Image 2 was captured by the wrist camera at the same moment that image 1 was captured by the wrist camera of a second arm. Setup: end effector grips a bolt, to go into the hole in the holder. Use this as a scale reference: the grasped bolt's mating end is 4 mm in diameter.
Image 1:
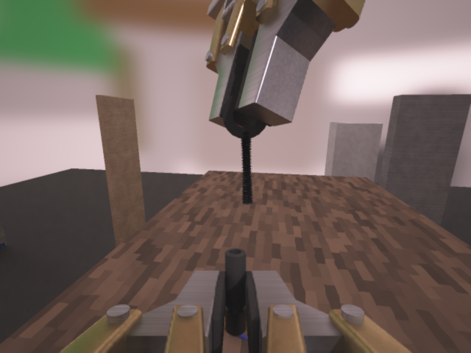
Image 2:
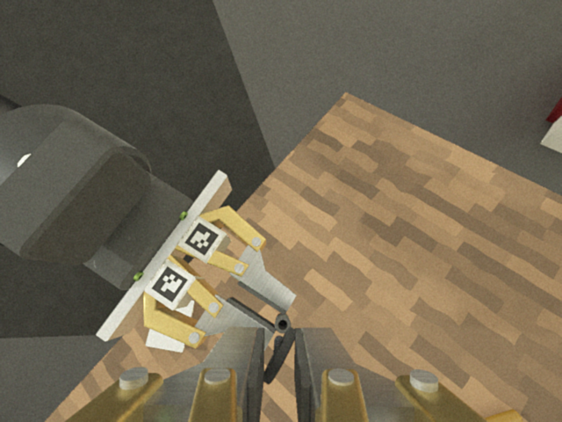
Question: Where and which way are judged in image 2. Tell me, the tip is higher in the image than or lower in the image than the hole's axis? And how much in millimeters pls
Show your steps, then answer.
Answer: Tip at (279, 340), hole at (282, 324)
Gap along the axis ≈ 16.8 mm
Pushed straight in, it lands at (279, 334)
Its miss has a component of 9.9 px toward the bottom of the picture
Scale that way ≈ 2.43 px/mm
Offset = 9.9 / 2.43 = 4.1 mm
So: Lower, 4.1 mm
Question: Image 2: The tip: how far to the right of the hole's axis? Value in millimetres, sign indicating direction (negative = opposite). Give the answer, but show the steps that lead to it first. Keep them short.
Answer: Tip at (279, 340), hole at (282, 324)
Gap along the axis ≈ 16.8 mm
Pushed straight in, it lands at (279, 334)
Its miss has a component of 3.5 px to the left
Scale that way ≈ 2.25 px/mm
Offset = 3.5 / 2.25 = 1.6 mm
So: -1.6
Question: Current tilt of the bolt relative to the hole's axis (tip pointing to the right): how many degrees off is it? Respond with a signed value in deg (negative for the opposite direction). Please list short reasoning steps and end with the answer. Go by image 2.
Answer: Tip at (279, 340)
30 mm back along its center line: (279, 354)
If it were straight, that would be at (279, 357)
The difference has a component of 0.8 px to the right
At about 3.55 px/mm, that's 0.8 / 3.55 = 0.2 mm
Its rear end leans asin(0.2 / 30) = 0° that way
So: 0
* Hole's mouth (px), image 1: (235, 251)
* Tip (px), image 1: (247, 203)
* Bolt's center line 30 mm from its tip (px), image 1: (245, 116)
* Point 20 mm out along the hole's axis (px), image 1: (235, 194)
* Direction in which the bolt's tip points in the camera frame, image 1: [0.03, 1.00, 0.06]
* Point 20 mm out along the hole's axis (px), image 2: (283, 330)
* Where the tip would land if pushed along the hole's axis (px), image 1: (247, 250)
